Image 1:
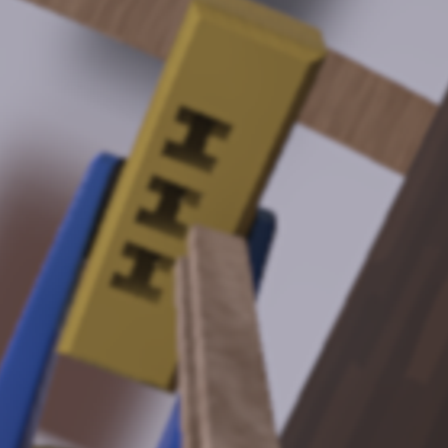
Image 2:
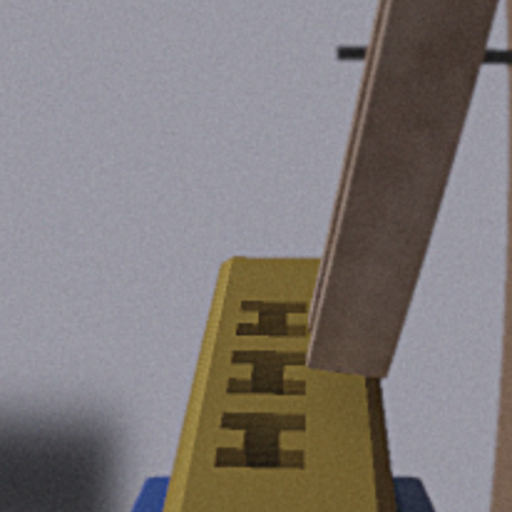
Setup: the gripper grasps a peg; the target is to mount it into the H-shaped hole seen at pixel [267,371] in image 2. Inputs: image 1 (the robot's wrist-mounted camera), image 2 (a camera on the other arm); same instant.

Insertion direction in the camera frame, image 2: [0.00, 0.84, 0.54]
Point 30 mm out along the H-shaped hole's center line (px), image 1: (143, 277)
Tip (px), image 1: (209, 252)
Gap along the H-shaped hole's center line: 0.5 cm
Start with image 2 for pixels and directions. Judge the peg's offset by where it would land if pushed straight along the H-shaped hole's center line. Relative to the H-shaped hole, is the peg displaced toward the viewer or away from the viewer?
Toward the viewer
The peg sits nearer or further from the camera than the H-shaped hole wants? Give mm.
Nearer, 3 mm.
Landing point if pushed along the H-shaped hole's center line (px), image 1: (211, 242)
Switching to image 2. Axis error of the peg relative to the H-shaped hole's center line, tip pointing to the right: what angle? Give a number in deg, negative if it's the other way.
-9.2
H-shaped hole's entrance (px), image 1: (168, 207)
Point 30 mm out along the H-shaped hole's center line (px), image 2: (265, 107)
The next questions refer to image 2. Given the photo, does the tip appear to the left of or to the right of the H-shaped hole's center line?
Right
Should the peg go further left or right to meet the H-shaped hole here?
left
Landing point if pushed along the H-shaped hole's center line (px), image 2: (343, 387)
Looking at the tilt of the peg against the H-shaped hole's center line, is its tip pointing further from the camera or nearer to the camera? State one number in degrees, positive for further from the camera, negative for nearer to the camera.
5.5
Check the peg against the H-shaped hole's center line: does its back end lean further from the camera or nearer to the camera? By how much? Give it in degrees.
5.5° nearer
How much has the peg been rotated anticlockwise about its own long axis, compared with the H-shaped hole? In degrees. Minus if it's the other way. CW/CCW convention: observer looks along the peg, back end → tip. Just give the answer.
0.7
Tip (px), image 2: (345, 352)
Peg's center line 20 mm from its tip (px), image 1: (216, 321)
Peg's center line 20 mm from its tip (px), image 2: (389, 183)
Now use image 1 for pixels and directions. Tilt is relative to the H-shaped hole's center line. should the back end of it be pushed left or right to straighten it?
left
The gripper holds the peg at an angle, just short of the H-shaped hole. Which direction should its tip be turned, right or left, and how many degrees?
Right, 8.5 degrees
